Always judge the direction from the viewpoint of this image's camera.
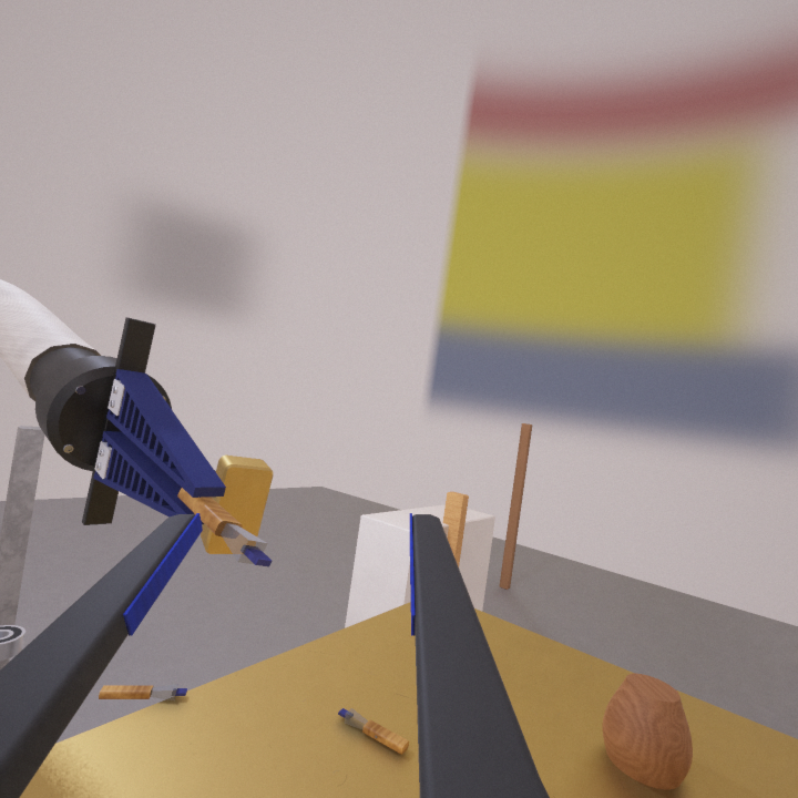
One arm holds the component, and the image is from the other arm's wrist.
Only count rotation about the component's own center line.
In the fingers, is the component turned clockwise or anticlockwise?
clockwise
